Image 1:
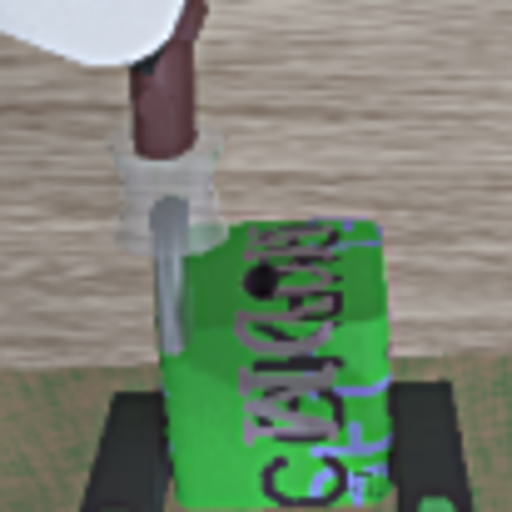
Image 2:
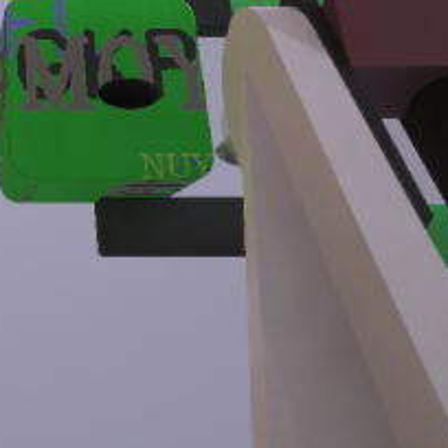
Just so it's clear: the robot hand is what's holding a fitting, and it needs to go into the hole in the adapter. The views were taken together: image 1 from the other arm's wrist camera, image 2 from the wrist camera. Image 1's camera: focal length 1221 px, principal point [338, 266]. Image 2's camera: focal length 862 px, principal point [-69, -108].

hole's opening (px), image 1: [261, 280]
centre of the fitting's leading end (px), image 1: [175, 336]
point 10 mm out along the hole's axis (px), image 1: [256, 217]
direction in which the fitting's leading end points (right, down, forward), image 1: [-0.01, 0.91, 0.42]
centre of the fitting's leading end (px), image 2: [245, 152]
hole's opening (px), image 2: [129, 93]
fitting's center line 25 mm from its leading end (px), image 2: [293, 112]
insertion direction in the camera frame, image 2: [0.01, 0.45, 0.89]
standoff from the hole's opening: 1.4 mm
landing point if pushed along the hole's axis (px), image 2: [242, 154]
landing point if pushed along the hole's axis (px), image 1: [176, 345]
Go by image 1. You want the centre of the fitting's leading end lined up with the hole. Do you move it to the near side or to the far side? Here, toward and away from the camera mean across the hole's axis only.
far side
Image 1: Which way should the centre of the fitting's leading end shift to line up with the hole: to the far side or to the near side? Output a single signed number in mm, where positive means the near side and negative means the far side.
-16.7
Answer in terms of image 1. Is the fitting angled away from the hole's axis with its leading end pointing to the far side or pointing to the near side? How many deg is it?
1° to the near side
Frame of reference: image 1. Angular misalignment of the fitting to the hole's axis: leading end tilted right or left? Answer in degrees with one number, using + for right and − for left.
-3
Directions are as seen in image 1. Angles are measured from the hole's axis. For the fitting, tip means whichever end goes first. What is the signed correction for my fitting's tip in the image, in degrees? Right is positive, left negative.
3°
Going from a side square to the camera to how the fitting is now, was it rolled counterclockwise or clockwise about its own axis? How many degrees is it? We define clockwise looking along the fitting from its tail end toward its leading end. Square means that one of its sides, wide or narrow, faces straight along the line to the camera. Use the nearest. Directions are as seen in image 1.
Hard to tell from this view: probably between 24° clockwise and 7° counterclockwise. I'd look again from closer, or from another side.
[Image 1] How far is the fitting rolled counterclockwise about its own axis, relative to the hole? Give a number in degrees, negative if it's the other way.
0
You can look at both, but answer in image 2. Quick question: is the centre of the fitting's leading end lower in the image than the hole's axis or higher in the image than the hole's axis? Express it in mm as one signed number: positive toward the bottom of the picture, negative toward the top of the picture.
10.3
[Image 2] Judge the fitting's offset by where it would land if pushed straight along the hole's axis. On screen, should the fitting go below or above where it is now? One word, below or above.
above
